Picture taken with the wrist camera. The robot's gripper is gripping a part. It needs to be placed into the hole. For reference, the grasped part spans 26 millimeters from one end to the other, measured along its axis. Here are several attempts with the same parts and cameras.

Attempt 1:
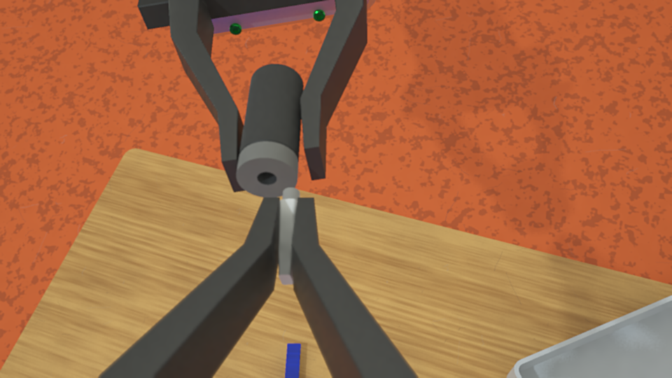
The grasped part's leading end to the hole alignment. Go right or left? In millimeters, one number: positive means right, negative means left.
-7

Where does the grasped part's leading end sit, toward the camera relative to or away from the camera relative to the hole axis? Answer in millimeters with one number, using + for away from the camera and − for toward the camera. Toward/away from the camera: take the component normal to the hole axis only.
-2
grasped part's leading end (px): (291, 192)
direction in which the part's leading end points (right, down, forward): [0.01, -0.82, 0.57]
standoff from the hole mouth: 6 mm

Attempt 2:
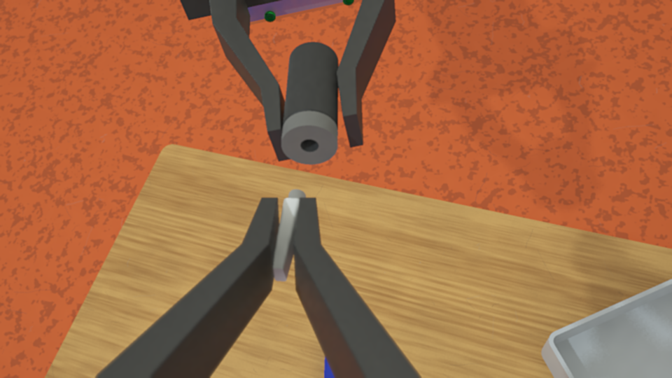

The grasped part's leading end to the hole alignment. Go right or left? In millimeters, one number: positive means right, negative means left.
+3

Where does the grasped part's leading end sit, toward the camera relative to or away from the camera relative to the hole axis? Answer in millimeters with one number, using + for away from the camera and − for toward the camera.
-4
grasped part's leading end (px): (297, 194)
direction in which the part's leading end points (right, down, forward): [0.13, -0.74, 0.66]
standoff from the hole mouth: 22 mm

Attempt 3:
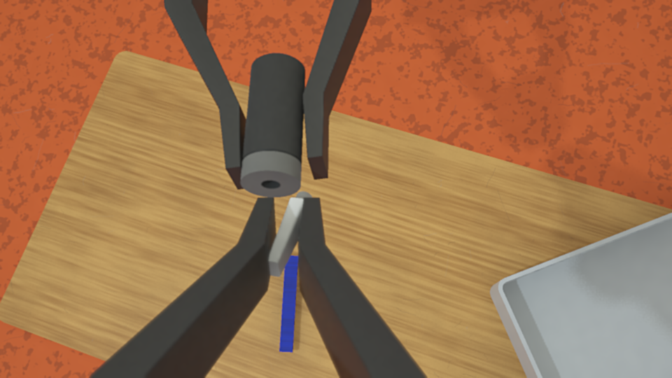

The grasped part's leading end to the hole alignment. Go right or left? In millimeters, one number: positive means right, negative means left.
-10

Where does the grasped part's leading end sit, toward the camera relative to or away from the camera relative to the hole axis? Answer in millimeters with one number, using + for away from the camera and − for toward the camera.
-5
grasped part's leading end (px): (304, 197)
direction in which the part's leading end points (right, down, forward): [0.25, -0.65, 0.71]
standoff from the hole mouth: 6 mm

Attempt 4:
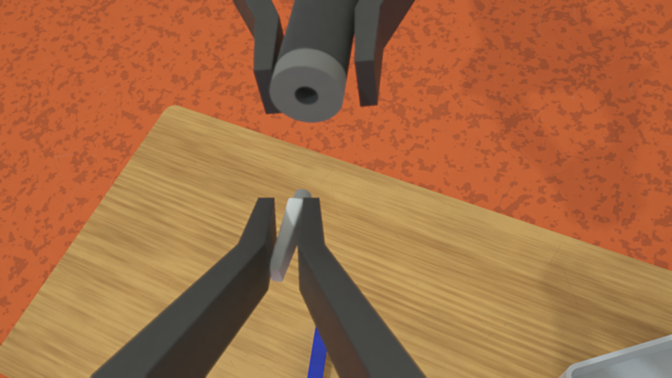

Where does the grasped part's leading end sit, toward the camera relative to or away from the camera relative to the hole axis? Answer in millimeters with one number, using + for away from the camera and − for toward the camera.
+34
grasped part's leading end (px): (303, 194)
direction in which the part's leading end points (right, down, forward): [0.23, -0.76, 0.61]
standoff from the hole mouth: 1 mm

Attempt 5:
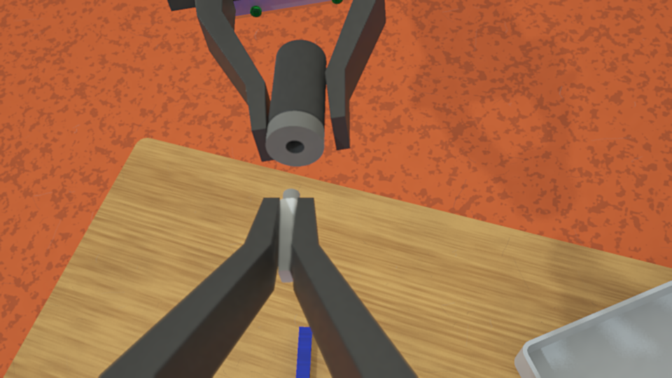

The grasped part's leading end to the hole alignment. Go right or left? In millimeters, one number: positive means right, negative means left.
0

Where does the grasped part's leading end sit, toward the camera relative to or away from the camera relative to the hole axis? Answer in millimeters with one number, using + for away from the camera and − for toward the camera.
0
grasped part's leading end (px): (291, 193)
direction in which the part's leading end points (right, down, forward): [0.01, -0.77, 0.64]
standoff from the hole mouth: 17 mm

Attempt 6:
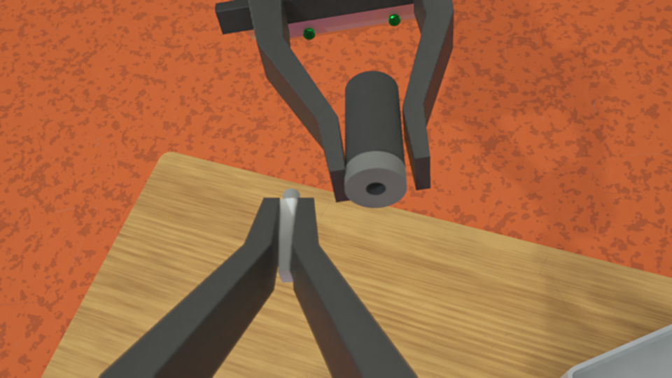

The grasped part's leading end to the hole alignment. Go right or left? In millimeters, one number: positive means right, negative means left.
+23

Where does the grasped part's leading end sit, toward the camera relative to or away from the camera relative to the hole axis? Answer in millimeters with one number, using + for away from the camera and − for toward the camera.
+1
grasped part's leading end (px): (291, 193)
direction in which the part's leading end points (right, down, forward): [0.01, -0.77, 0.64]
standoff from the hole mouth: 1 mm

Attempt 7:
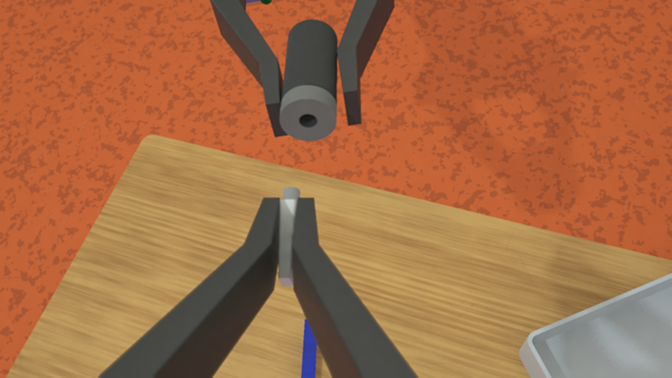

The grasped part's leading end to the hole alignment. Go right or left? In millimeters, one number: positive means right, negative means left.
+3

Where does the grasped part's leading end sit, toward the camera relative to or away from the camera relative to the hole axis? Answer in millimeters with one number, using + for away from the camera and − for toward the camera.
+1
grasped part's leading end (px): (291, 190)
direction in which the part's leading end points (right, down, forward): [0.02, -0.86, 0.51]
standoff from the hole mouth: 26 mm
